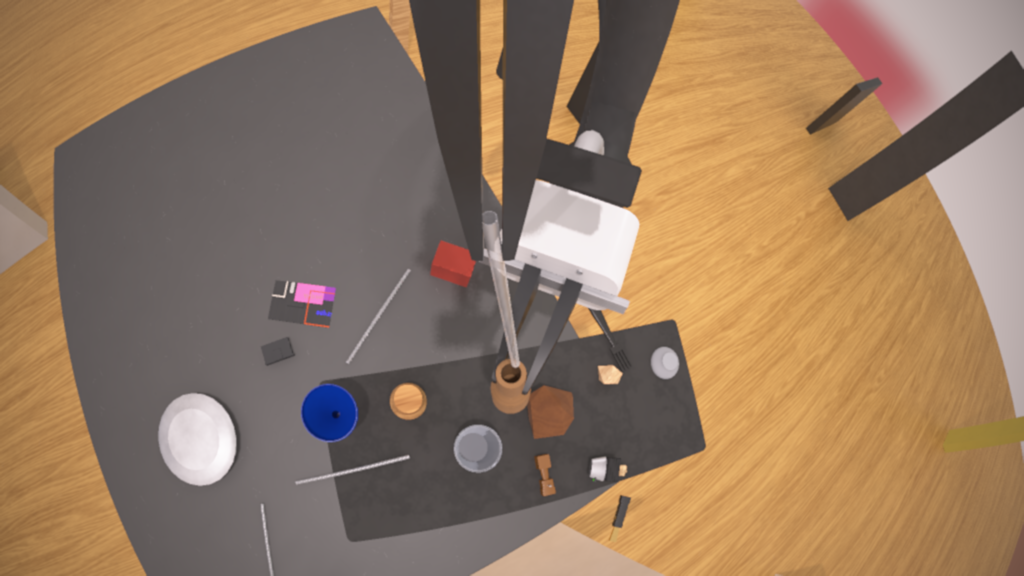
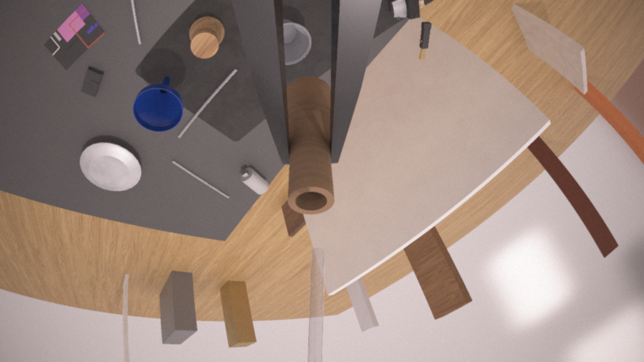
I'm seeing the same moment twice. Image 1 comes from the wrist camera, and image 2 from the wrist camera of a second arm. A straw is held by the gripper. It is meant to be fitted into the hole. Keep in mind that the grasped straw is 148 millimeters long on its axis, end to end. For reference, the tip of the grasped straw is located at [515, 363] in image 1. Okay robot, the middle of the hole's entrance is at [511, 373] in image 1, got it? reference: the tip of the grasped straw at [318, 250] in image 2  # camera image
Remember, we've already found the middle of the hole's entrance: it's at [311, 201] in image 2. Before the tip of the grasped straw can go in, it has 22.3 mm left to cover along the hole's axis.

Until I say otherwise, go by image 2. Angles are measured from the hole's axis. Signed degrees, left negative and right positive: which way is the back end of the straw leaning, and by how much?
-3°
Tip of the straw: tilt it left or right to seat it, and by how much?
Left by 3°
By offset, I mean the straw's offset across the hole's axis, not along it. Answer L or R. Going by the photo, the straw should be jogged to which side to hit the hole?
L
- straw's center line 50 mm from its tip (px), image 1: [510, 335]
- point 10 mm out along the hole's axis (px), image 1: [511, 369]
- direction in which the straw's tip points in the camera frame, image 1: [0.08, 0.41, 0.91]
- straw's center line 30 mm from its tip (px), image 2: [315, 336]
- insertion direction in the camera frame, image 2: [-0.03, -0.76, 0.65]
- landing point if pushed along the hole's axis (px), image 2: [316, 199]
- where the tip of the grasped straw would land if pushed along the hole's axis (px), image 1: [515, 372]
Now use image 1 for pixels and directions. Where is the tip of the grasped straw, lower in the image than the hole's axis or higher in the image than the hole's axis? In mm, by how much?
higher, 0.5 mm
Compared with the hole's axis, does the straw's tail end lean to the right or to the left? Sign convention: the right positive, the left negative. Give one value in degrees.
-3
